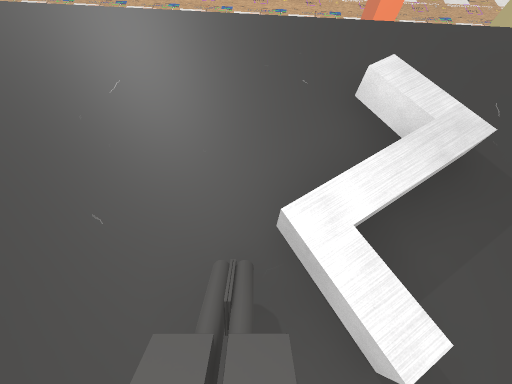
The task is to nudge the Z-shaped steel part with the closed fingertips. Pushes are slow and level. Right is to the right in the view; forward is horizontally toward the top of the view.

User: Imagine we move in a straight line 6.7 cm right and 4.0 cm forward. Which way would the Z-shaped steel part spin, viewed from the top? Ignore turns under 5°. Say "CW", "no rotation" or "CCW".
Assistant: no rotation

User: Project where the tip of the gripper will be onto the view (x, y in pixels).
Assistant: [351, 201]

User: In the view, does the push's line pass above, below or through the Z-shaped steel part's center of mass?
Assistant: Through it

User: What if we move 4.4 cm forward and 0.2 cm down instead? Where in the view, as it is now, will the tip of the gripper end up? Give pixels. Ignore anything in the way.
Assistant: [237, 197]

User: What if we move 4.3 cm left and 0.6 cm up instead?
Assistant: [144, 271]
